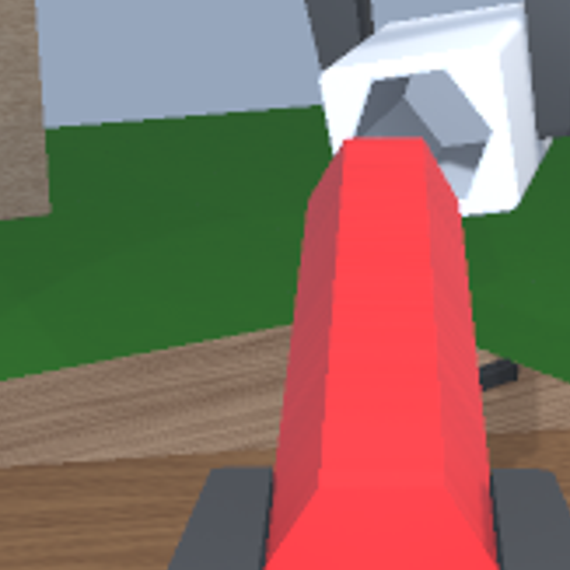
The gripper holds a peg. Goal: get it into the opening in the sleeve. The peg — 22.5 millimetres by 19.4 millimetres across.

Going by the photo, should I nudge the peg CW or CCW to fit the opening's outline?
Nudge it 12° CCW.
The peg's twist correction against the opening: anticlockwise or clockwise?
The twist correction is anticlockwise.
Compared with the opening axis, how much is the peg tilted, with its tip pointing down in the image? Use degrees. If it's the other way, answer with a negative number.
-5
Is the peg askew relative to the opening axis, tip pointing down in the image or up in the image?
up
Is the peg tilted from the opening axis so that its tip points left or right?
left
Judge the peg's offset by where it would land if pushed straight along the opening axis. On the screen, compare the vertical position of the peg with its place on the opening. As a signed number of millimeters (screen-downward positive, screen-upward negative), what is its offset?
+5.1 mm
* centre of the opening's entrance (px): [418, 141]
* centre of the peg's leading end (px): [383, 201]
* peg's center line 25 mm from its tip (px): [383, 273]
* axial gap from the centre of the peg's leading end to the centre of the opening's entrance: 15.3 mm
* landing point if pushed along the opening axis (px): [407, 173]
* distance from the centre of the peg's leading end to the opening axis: 5.5 mm
